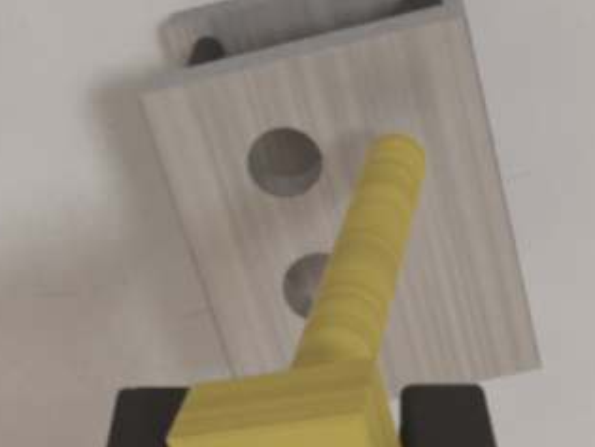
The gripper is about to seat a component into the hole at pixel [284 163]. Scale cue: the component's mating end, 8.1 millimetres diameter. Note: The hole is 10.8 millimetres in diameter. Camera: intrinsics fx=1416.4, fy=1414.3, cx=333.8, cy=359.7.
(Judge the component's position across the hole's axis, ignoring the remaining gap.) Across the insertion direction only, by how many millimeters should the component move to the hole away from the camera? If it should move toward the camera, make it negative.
+5.8 mm
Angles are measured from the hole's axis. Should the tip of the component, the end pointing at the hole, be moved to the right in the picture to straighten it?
No
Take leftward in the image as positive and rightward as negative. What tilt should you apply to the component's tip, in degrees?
8°
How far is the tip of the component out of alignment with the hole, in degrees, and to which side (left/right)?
8 degrees, right
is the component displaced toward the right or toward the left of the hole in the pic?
toward the right
